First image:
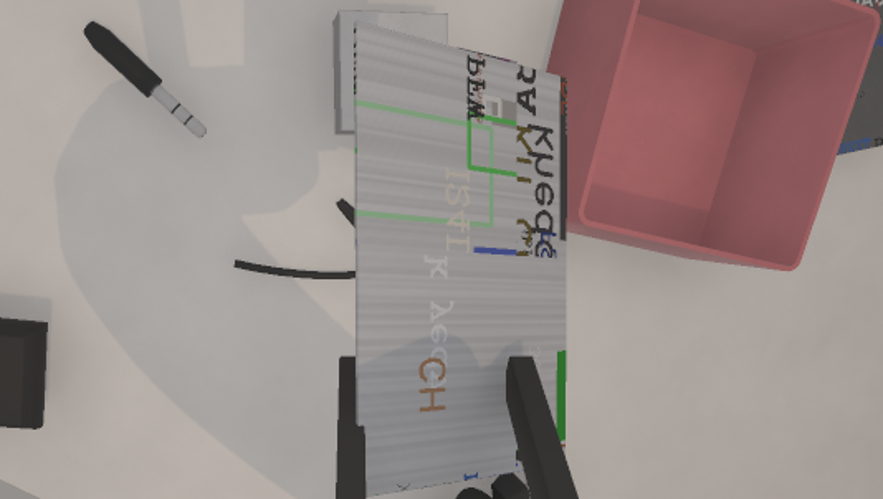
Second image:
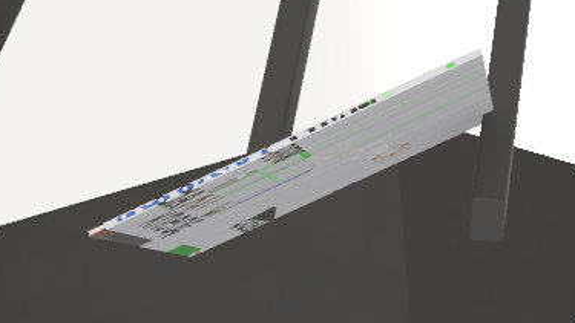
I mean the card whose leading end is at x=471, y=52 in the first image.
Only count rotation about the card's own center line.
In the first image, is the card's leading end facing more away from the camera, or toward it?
away

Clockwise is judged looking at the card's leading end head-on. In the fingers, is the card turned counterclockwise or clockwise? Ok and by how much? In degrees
counterclockwise, 30°

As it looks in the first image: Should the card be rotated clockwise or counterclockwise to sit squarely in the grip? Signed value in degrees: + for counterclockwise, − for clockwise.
30

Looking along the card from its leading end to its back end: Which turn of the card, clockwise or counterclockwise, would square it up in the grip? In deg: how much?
clockwise, 30°

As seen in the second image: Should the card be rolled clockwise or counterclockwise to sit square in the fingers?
clockwise
